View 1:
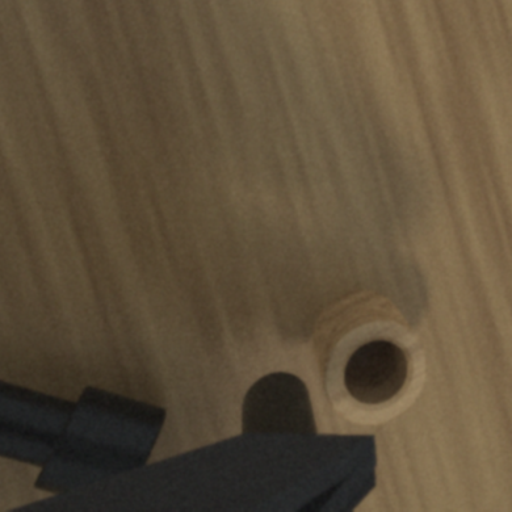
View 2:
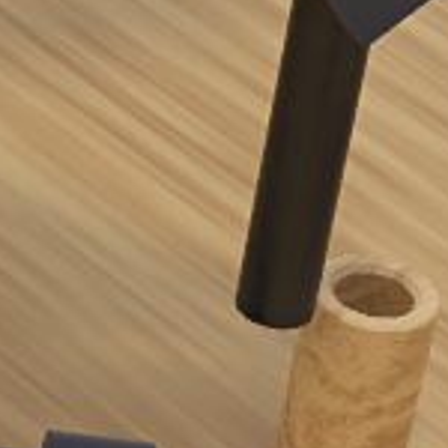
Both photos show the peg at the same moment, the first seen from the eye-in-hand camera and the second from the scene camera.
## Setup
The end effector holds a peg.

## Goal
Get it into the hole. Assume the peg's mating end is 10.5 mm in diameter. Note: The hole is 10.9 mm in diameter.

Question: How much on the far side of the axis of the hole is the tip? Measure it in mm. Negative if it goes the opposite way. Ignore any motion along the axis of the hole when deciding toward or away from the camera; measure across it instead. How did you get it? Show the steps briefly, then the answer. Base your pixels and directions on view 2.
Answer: View 2: tip at (274, 306), hole at (375, 290)
View 1: tip at (276, 404), hole at (377, 373)
Let g be the gap along the axis, d the offset away from view 2's camera, and s the offset to the right in view 2
s ≈ -12.4 mm
In view 2 it looks -4.7 mm out along the axis: 0.84 g + 0.54 d + 0.01 s = -4.7
In view 1 it looks -15.9 mm across the axis (right is positive): 0.85 d + 0.52 s = -15.9
Solving: g = 1.7 mm, d = -11.1 mm
Answer: -11.1

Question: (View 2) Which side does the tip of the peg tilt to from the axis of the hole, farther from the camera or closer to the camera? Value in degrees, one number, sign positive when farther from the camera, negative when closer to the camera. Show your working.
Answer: If it were straight, the peg would be seen about 57° from end-on
It's seen about 57° from end-on
Its tail end leans 57 - 57 = 0°
Answer: 0
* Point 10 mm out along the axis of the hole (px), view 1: (386, 392)
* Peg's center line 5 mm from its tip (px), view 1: (277, 415)
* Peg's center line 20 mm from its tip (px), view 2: (300, 175)
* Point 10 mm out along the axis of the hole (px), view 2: (389, 227)
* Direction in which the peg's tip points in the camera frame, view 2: [-0.13, 0.80, 0.59]
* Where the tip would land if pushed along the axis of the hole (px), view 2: (272, 316)
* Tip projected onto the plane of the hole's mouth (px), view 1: (275, 401)
